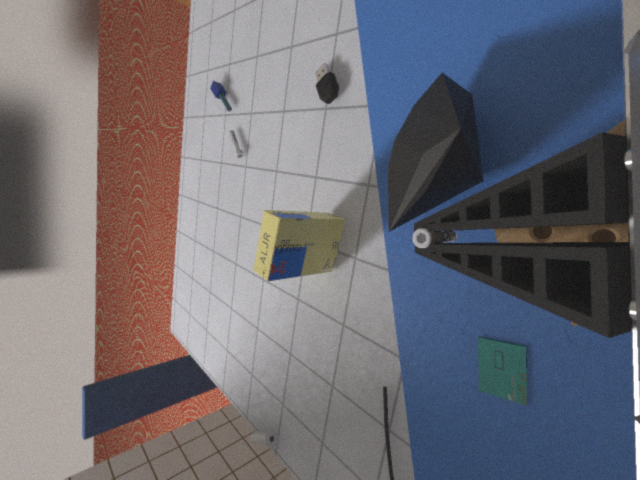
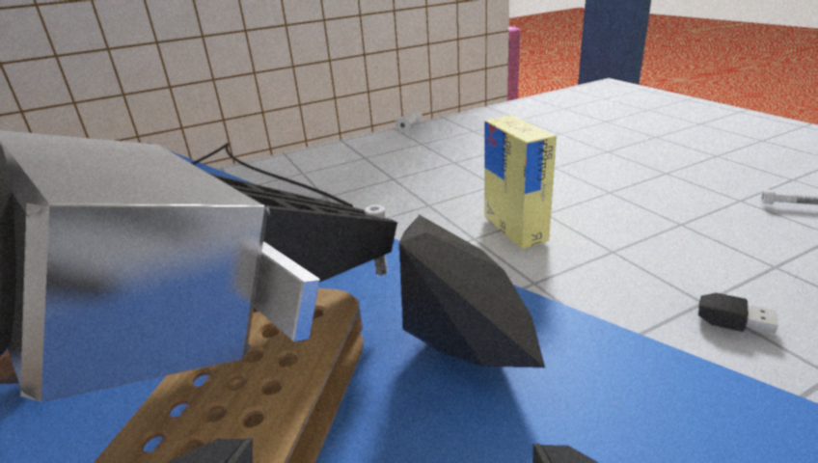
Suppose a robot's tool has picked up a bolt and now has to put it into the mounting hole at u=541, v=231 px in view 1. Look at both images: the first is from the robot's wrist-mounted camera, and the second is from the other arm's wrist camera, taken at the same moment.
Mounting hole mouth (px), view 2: (314, 311)
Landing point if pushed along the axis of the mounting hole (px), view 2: (381, 272)
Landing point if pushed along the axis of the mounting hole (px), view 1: (451, 236)
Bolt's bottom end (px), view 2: (381, 272)
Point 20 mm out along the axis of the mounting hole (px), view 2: (307, 274)
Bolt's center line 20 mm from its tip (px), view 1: (435, 237)
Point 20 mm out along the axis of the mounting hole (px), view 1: (532, 231)
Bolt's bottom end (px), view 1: (451, 236)
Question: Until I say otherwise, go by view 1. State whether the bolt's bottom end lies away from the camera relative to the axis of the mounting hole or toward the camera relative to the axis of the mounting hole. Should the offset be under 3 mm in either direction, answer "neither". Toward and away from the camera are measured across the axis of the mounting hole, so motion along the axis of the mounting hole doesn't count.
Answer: Away
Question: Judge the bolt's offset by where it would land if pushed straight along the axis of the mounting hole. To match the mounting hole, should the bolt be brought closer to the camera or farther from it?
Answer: Closer
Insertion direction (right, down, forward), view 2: [0.07, 0.87, 0.49]
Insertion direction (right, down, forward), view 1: [0.70, -0.03, 0.71]
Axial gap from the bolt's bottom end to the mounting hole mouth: 0.2 mm
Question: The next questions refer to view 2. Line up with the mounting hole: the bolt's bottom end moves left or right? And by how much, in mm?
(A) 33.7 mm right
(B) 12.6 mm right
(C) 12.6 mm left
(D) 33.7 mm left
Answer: D
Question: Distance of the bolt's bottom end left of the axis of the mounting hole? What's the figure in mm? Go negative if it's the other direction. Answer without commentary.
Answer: -33.7
